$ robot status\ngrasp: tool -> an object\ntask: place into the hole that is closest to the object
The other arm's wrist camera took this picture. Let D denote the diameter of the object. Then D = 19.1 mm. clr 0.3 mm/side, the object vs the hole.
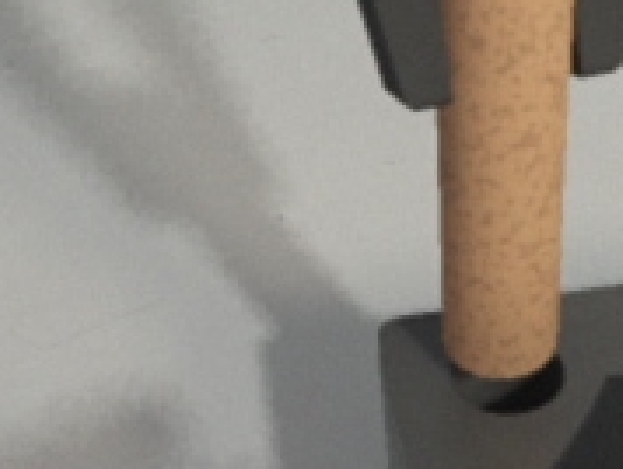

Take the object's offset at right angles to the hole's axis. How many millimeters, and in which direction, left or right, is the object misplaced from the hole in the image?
1.2 mm, left
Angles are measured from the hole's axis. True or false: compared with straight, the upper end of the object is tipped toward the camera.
True
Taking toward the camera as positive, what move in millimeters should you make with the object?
3.9 mm
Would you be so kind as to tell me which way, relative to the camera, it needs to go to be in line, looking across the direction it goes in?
Toward the camera
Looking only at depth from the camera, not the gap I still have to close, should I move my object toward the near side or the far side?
Toward the near side.
